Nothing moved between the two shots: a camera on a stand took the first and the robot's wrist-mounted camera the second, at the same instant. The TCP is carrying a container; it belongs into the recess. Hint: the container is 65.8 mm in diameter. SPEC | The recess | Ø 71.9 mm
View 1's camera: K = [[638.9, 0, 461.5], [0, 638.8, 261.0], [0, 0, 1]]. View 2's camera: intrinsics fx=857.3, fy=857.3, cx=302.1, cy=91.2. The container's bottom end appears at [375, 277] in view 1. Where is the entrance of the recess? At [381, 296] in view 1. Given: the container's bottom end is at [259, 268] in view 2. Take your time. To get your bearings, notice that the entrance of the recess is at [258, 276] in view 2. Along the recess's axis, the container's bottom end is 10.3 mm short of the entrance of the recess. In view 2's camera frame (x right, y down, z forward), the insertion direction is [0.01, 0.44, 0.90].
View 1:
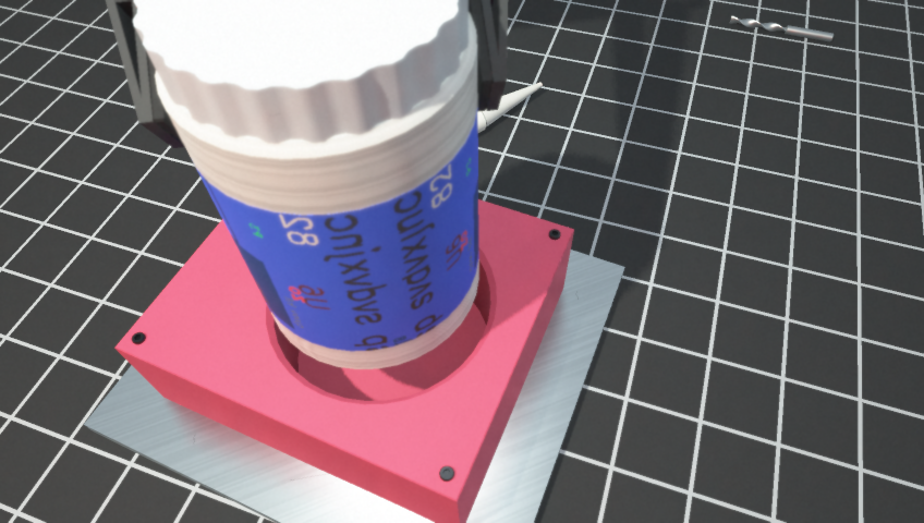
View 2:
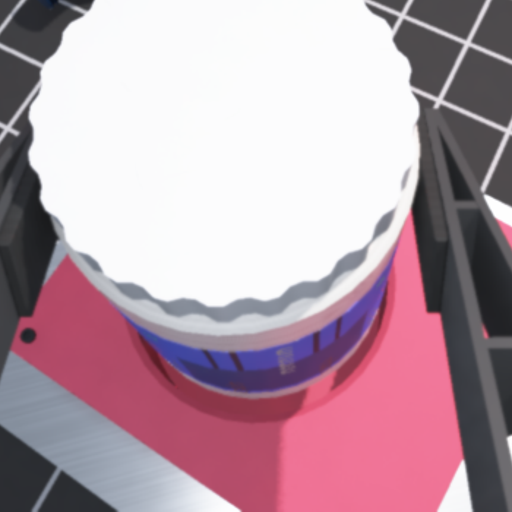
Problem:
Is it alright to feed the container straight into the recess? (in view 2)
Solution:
Yes. It's lined up and straight, so slide it straight in.
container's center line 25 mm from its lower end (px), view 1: [363, 228]
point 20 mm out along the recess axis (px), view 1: [373, 260]
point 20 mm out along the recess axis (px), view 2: [254, 257]
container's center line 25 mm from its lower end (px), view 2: [253, 242]
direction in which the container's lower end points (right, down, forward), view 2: [0.01, 0.44, 0.90]
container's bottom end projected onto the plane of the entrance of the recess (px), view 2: [261, 278]
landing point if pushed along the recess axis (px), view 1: [379, 295]
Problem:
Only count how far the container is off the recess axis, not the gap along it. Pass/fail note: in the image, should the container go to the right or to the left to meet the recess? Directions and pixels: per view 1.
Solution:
To the right
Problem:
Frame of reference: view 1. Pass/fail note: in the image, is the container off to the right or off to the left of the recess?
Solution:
Off to the left
